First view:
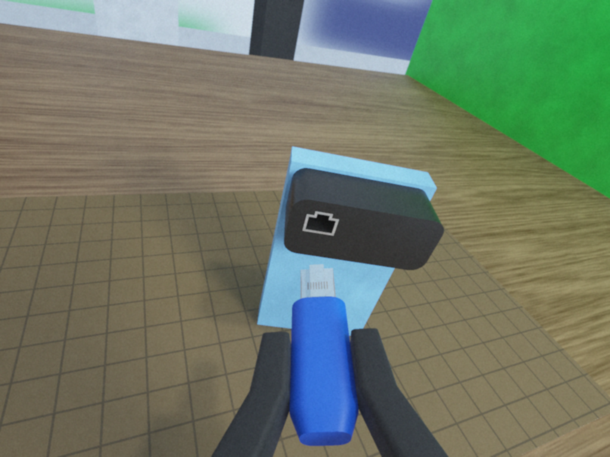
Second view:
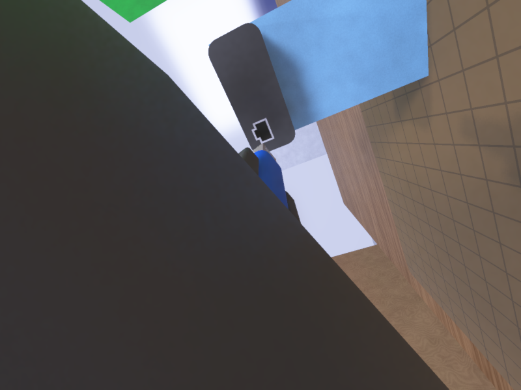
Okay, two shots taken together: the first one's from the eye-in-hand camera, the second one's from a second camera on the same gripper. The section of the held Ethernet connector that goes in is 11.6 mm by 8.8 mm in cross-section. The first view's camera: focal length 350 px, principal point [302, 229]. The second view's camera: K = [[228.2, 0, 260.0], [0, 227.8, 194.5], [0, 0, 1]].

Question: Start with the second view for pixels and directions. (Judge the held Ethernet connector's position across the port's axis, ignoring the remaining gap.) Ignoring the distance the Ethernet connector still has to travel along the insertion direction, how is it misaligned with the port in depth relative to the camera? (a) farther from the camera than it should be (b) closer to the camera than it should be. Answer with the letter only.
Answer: a

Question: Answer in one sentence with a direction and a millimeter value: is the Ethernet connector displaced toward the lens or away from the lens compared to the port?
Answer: It is displaced 3.2 mm away from the lens.

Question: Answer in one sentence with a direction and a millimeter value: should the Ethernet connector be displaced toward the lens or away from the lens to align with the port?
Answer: It should be displaced 3.2 mm toward the lens.

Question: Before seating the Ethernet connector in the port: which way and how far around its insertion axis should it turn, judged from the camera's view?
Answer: clockwise 15°

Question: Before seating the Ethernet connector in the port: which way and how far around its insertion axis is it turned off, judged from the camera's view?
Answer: counterclockwise 15°
